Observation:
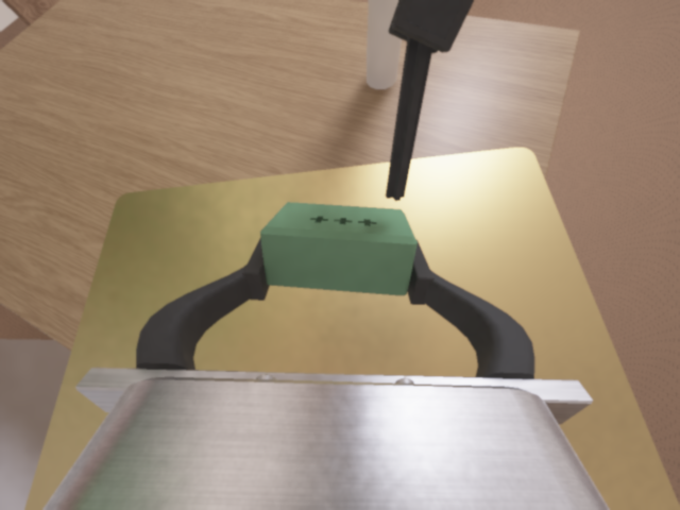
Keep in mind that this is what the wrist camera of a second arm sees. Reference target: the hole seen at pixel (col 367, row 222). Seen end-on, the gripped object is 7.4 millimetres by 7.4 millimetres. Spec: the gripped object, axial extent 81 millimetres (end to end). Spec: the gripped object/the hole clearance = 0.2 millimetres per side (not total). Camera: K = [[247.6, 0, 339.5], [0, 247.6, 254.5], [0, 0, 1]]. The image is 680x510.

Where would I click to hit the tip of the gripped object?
(394, 196)
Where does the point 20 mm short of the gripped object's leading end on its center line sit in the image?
(403, 144)
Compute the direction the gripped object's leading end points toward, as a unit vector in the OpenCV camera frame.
[-0.02, 0.78, 0.62]
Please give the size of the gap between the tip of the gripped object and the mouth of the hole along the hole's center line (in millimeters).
11.3
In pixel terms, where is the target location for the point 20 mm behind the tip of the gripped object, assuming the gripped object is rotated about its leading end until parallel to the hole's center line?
(402, 142)
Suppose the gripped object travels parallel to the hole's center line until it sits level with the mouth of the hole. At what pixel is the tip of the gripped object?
(390, 223)
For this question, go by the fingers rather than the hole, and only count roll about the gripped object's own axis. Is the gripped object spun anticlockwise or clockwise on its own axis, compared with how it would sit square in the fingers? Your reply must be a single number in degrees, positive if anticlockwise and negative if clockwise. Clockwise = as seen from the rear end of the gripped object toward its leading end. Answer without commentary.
14
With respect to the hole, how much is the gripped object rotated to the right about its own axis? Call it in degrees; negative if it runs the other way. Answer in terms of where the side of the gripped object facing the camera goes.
14
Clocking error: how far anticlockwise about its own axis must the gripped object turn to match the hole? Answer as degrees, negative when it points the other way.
-14
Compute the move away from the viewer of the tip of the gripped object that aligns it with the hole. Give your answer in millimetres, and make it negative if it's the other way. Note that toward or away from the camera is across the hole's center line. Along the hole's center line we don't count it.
-2.1
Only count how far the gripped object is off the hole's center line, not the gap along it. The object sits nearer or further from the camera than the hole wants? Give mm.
Further, 2.1 mm.
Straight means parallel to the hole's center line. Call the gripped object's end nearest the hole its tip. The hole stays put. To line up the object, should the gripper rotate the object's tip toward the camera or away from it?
Rotate the tip 10° toward the camera.
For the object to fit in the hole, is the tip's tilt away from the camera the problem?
Yes
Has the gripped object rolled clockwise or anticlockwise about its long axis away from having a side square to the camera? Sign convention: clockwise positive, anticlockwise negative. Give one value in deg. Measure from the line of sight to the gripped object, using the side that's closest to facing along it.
-23
